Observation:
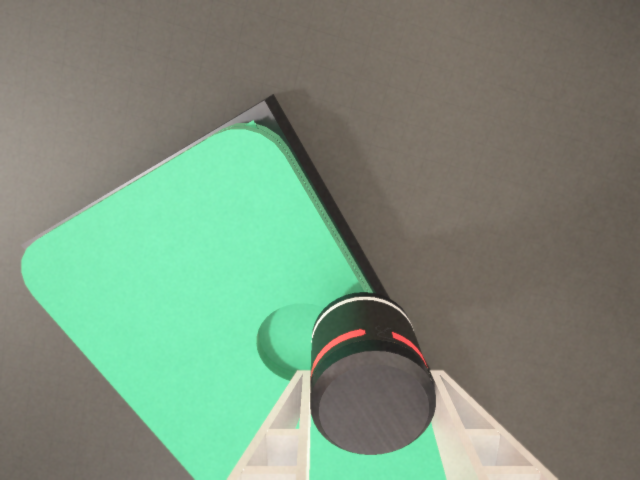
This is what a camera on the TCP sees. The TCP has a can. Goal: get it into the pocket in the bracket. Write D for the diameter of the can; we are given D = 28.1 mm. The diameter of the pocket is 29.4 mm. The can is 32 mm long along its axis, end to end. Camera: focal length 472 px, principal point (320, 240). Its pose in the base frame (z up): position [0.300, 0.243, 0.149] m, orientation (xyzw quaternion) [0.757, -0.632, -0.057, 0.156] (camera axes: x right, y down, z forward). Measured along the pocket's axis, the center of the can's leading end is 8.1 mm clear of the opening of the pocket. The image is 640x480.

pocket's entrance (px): (303, 344)
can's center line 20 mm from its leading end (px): (368, 376)
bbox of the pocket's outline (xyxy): [256, 303, 351, 383]
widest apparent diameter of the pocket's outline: 95 px
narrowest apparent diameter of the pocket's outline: 79 px
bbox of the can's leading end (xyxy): [319, 295, 404, 369]
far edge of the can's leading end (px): (360, 369)
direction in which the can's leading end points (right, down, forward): [0.00, -0.34, 0.94]
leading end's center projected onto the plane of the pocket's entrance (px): (360, 318)
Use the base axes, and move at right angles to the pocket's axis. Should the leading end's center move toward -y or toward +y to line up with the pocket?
+y
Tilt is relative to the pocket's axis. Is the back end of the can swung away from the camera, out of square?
No
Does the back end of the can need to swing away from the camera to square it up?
Yes
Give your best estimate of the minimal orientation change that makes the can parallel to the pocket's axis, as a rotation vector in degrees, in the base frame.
[-1, -3, 0]
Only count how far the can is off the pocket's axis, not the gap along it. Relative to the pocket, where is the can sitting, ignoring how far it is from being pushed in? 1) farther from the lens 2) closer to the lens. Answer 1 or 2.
2
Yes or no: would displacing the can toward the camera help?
No
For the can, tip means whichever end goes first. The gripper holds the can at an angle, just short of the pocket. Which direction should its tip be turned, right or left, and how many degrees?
Right, 2 degrees
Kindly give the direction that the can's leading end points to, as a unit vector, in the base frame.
[0.05, -0.10, -0.99]
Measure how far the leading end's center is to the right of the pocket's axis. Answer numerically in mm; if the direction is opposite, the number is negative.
17.0
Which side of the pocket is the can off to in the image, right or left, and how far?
Right, 17.0 mm
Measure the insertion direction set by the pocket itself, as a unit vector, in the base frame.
[0.11, -0.13, -0.99]
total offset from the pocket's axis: 19.7 mm
